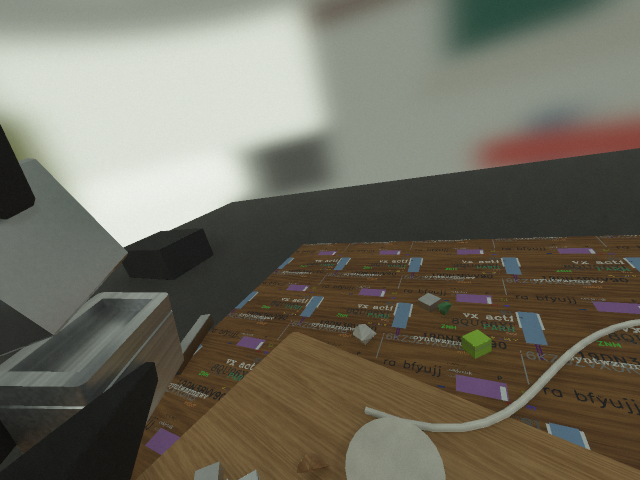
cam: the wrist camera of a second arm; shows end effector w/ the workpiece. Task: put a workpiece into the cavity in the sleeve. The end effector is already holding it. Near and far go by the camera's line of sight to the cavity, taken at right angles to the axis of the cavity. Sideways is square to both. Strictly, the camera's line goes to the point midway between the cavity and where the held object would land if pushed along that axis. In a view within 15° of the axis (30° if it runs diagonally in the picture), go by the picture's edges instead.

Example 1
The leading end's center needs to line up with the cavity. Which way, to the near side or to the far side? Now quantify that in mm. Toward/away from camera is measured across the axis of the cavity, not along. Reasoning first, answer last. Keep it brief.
Leading end at (74, 298), cavity at (93, 328)
Gap along the axis ≈ 10.8 mm
Pushed straight in, it lands at (91, 341)
Its miss has a component of 11.4 px to the near side
Scale that way ≈ 2.38 px/mm
Offset = 11.4 / 2.38 = 4.8 mm
Final answer: 4.8 mm to the far side
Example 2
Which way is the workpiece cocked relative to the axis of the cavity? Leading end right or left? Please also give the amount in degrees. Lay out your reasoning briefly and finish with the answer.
Leading end at (74, 298)
10 mm back along its center line: (26, 261)
If it were straight, that would be at (55, 252)
The difference has a component of 31.0 px left
At about 7.82 px/mm, that's 31.0 / 7.82 = 4.0 mm
Its back end leans asin(4.0 / 10) = 24° that way, so its leading end points right
Final answer: 24° right
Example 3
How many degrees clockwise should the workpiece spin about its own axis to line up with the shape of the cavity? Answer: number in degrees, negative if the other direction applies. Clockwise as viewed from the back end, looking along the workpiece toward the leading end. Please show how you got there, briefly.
Across its leading end, its midline runs from (29, 345) to (106, 265)
Matched to the cavity, that would run from (26, 346) to (107, 264)
So it's rolled about 3° counterclockwise
Final answer: 3
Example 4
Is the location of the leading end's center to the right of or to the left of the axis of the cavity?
Left
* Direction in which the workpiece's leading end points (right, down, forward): [0.38, 0.77, 0.52]
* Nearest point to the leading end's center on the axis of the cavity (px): (76, 287)
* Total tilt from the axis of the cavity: 25°
